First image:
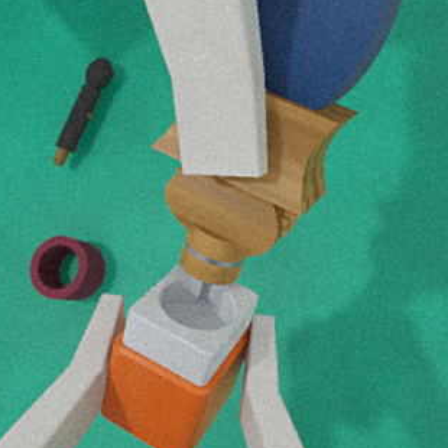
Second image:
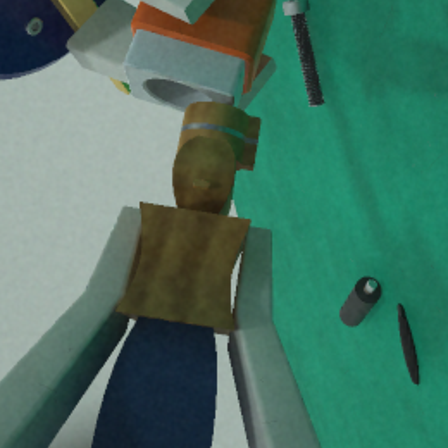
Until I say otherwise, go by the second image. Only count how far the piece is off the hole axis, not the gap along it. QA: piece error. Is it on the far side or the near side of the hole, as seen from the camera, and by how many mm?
Near side, 4 mm
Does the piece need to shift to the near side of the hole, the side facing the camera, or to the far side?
far
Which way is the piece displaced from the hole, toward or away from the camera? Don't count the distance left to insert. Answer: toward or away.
toward
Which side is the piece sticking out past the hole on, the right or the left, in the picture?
right
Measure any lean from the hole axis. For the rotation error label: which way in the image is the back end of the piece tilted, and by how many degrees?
Right, 8°
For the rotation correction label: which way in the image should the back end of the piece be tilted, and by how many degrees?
Left, 8°
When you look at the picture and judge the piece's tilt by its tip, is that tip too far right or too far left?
The tip is too far left.
